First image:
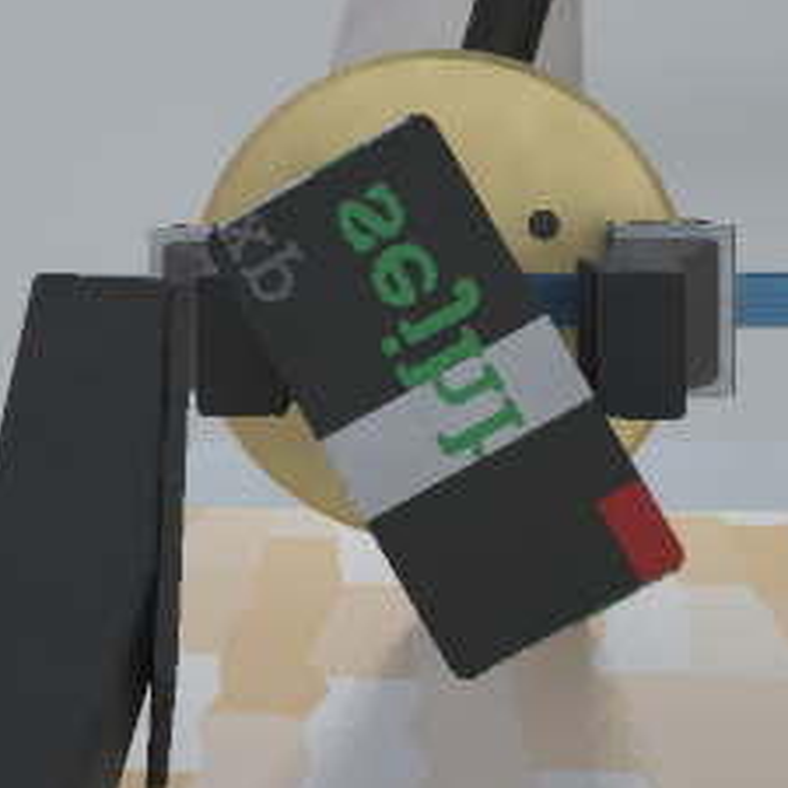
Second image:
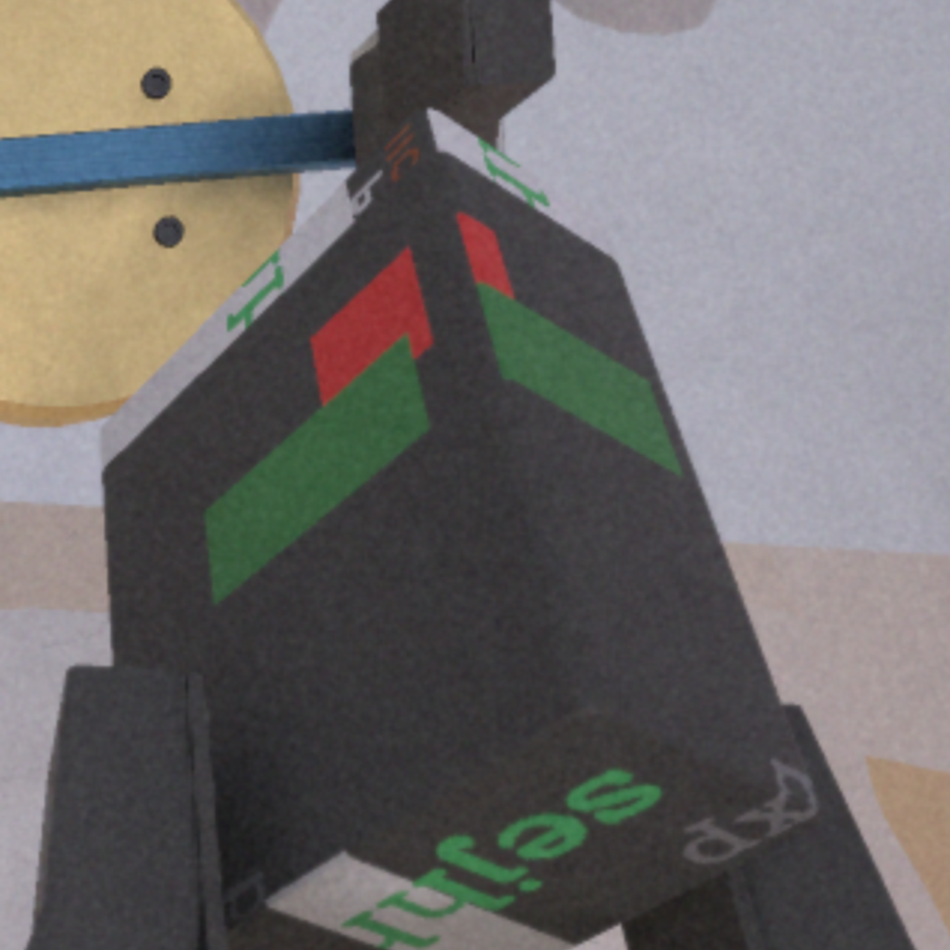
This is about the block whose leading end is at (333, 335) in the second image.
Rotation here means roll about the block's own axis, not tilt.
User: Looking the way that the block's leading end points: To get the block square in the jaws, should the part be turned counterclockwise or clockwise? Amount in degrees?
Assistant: counterclockwise, 29.5°
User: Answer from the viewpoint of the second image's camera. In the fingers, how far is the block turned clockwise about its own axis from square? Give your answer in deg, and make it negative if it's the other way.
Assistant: 29.5
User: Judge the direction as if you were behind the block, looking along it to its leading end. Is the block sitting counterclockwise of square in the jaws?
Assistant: no
